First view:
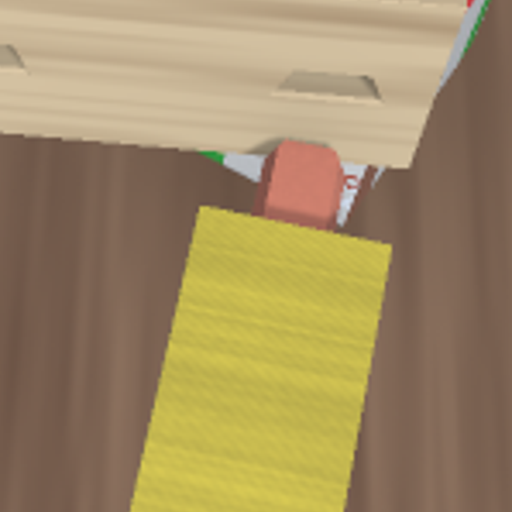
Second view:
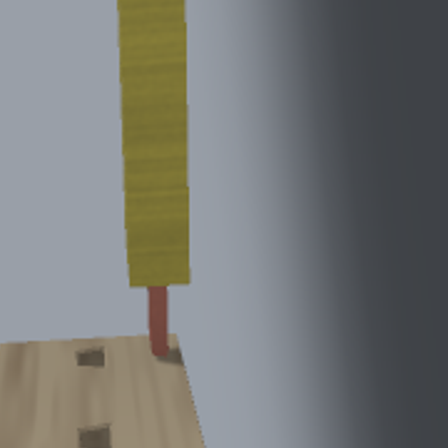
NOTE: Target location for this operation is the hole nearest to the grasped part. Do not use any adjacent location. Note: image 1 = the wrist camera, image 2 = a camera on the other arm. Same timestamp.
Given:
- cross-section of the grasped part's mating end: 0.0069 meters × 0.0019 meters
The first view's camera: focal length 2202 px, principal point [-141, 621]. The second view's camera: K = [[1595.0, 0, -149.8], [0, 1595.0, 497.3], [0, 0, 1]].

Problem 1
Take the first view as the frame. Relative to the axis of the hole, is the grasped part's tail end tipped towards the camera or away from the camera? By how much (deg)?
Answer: towards, 2 deg
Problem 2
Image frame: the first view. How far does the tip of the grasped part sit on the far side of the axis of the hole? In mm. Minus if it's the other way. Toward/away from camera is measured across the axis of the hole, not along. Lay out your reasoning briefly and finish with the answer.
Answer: The first view: tip at [309, 150], hole at [330, 87]
The second view: tip at [158, 347], hole at [91, 357]
Let g be the gap along the axis, d the offset away from the first view's camera, and s the offset to the right in the first view
s ≈ -1.5 mm
In the first view it looks 5.1 mm out along the axis: 0.78 g + 0.63 d = 5.1
In the second view it looks 7.3 mm across the axis (right is positive): 0.99 d - 0.16 s = 7.3
Solving: g = 0.8 mm, d = 7.1 mm
Answer: 7.1
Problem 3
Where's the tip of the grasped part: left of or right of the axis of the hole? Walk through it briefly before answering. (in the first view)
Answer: Tip at [309, 150], hole at [330, 87]
Gap along the axis ≈ 0.8 mm
Pushed straight in, it lands at [309, 142]
Its miss has a component of 19.1 px left
Scale that way ≈ 12.42 px/mm
Offset = 19.1 / 12.42 = 1.5 mm
Answer: left
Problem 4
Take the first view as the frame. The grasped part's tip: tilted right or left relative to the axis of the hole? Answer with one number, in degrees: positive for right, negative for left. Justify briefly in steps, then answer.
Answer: Tip at [309, 150]
30 mm back along its center line: [246, 453]
If it were straight, that would be at [298, 462]
The difference has a component of 52.4 px left
At about 13.05 px/mm, that's 52.4 / 13.05 = 4.0 mm
Its tail end leans asin(4.0 / 30) = 8° that way, so its tip points right
Answer: 8
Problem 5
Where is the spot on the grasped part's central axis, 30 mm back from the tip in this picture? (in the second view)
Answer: [151, 72]
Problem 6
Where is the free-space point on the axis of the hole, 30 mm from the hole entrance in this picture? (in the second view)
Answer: [80, 78]
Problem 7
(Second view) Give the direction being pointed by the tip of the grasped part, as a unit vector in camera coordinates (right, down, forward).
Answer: [0.11, 0.88, 0.46]
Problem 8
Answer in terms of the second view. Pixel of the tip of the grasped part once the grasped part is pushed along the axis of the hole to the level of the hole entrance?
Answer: [158, 354]
